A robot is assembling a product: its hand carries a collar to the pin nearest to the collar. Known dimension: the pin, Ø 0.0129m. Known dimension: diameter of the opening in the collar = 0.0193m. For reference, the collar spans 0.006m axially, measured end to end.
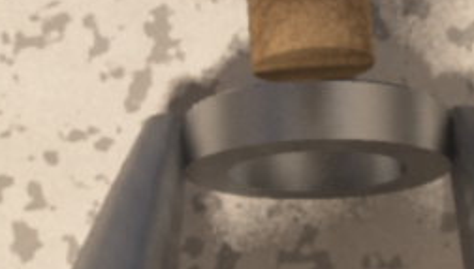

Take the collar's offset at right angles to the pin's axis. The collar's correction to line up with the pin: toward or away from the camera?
Toward
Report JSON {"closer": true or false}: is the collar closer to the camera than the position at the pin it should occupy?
{"closer": false}
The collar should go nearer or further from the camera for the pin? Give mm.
Nearer, 7 mm.
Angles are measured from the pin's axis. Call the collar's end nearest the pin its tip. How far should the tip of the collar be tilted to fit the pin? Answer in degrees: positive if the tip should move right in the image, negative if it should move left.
-2°
